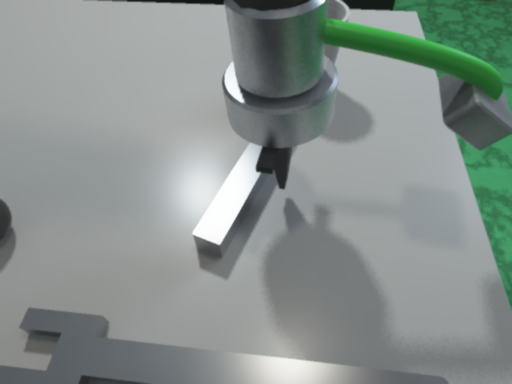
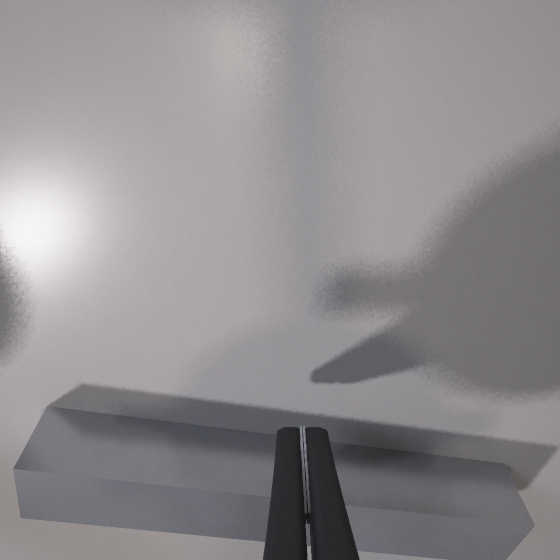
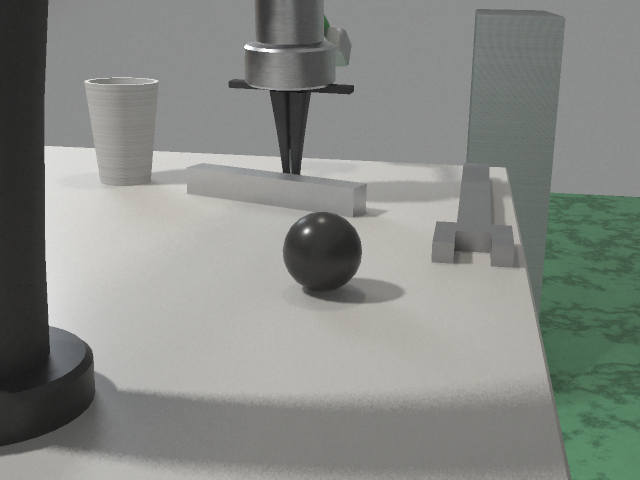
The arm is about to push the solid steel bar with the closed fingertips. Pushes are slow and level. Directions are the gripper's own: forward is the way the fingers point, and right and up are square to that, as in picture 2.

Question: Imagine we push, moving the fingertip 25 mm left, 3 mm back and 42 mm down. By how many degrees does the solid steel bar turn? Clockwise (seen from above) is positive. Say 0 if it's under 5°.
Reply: -19

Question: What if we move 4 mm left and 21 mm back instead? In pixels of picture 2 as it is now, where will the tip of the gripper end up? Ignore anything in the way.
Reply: (291, 502)

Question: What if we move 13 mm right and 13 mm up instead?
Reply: (350, 402)

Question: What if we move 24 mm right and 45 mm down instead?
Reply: (364, 511)

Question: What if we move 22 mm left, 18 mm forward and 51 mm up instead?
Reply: (223, 251)
